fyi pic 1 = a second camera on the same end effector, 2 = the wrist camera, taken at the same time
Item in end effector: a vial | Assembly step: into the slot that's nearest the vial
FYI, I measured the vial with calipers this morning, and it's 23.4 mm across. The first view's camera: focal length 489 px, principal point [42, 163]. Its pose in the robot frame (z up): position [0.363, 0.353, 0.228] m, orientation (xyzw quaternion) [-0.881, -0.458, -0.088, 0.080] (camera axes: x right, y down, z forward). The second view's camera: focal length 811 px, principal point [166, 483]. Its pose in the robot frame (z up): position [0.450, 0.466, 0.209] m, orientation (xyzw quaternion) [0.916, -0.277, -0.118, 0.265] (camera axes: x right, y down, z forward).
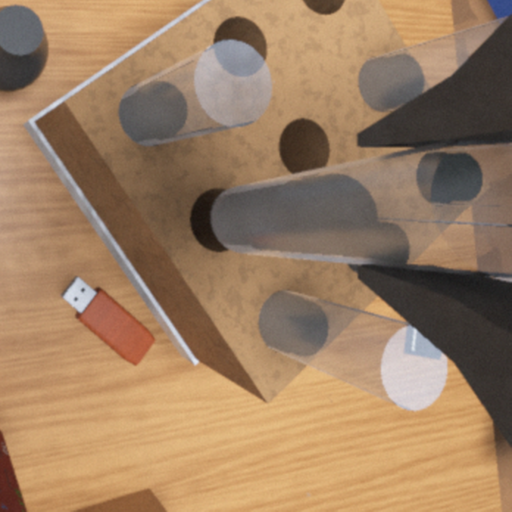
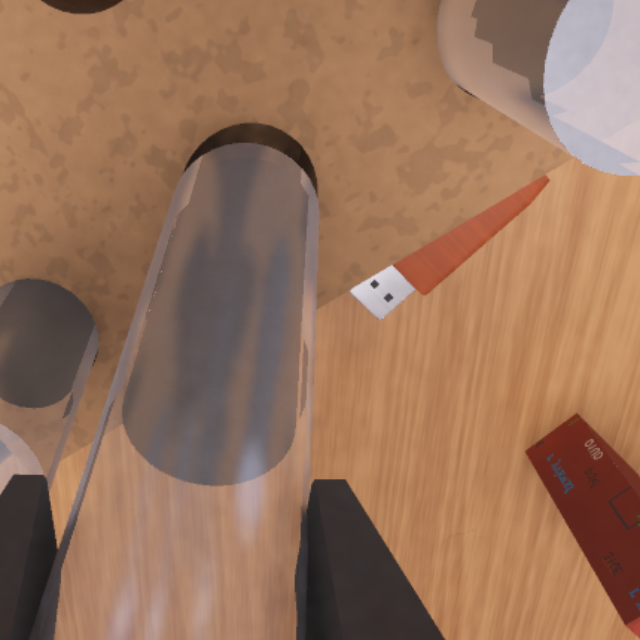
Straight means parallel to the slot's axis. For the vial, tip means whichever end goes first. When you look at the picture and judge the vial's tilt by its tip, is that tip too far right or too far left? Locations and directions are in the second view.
The tip is too far right.
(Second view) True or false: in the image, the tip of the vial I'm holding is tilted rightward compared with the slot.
True
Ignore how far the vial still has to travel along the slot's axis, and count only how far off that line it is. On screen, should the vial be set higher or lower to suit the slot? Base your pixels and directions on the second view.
lower
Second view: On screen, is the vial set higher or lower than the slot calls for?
higher
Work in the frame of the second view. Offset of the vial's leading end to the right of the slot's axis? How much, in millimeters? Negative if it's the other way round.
-0.8
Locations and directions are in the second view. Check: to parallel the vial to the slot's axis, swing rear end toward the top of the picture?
yes
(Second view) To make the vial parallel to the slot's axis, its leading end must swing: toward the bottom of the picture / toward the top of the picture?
down
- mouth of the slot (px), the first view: [218, 219]
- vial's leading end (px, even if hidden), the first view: [242, 219]
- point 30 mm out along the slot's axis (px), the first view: [273, 224]
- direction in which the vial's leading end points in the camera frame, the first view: [-0.04, 0.14, 0.99]
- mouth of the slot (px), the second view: [247, 197]
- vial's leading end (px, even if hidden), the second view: [244, 214]
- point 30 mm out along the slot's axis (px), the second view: [251, 251]
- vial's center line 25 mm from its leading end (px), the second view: [229, 297]
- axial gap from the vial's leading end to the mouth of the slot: 13.4 mm
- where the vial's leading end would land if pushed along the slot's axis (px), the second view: [243, 193]
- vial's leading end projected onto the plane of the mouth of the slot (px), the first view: [220, 217]
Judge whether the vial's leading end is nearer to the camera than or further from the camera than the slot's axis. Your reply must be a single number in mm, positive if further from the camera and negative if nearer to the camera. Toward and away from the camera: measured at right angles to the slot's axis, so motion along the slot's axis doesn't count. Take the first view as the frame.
0.6
